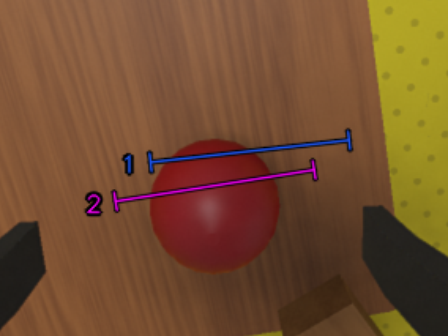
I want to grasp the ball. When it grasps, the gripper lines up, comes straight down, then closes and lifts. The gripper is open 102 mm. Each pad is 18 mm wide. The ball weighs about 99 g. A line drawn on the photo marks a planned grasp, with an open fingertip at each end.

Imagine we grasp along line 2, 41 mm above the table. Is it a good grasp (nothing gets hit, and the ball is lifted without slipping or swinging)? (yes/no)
yes
